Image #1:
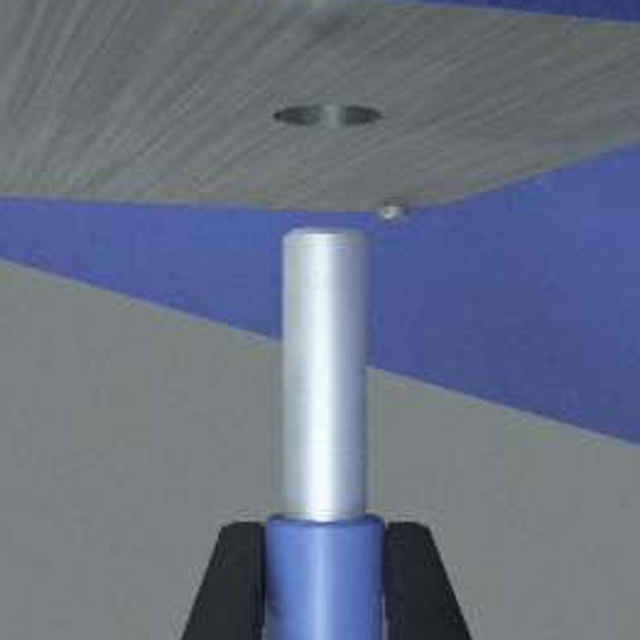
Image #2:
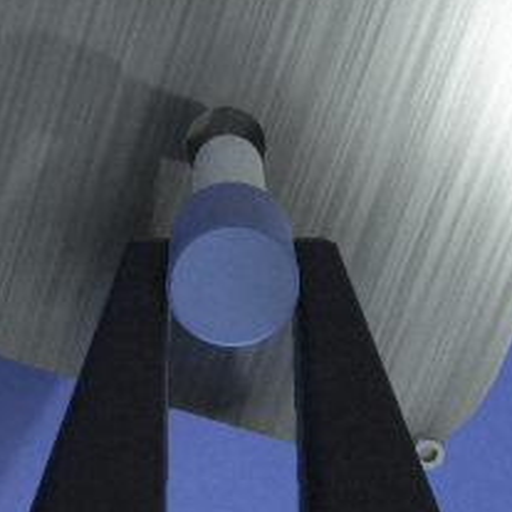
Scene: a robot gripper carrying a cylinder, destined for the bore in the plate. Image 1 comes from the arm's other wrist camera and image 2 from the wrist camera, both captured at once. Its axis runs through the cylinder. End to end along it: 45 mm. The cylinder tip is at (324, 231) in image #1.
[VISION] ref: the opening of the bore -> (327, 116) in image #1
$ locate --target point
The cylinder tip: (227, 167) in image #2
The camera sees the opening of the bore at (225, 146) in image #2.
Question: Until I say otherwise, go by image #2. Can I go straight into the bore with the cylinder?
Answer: Yes. It's lined up and straight, so slide it straight in.
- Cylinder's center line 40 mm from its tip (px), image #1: (324, 605)
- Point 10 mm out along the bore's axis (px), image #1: (327, 213)
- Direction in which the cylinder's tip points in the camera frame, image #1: [0.00, -0.99, -0.10]
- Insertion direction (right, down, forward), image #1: [0.00, -0.99, -0.10]
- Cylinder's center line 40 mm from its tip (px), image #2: (232, 267)
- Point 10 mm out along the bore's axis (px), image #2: (225, 164)
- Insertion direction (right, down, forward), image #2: [0.00, -0.30, 0.96]
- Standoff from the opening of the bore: 12 mm
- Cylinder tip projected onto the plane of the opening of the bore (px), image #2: (226, 145)
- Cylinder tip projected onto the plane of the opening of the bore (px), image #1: (325, 116)
